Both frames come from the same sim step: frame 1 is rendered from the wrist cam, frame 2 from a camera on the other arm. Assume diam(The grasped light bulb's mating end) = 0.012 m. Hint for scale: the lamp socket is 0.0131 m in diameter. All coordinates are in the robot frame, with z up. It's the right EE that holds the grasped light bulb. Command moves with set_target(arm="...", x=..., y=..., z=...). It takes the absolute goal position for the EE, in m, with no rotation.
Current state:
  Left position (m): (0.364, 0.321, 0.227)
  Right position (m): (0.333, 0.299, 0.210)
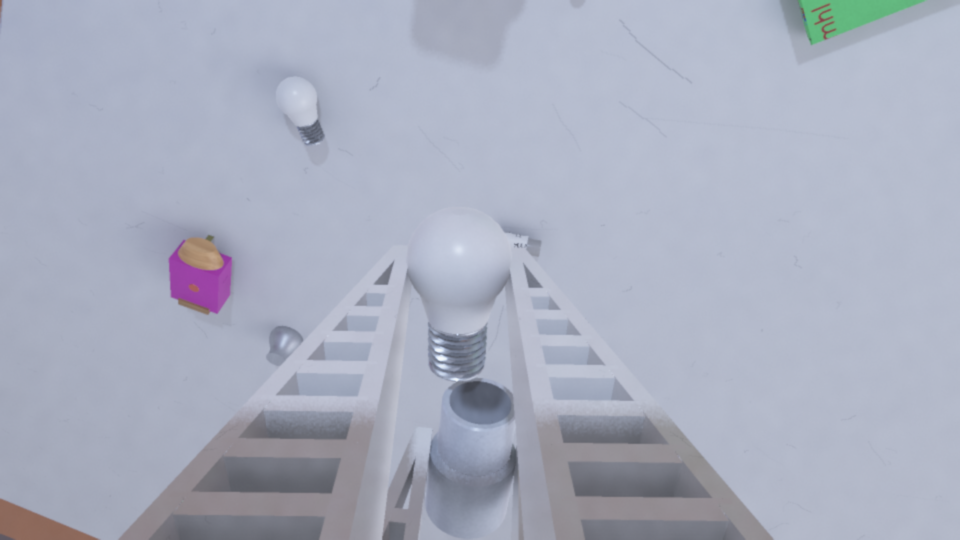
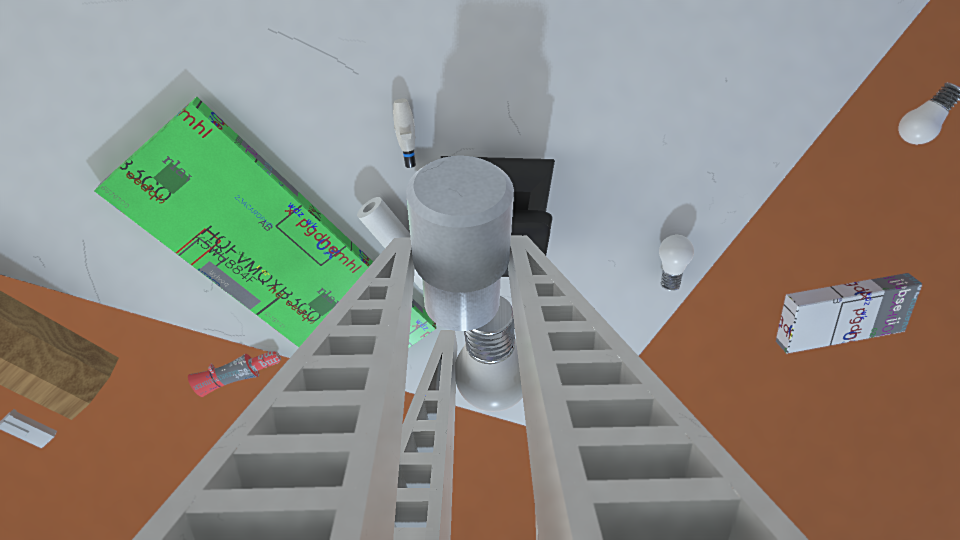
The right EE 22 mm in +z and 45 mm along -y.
set_target(arm="right", x=0.333, y=0.254, z=0.232)
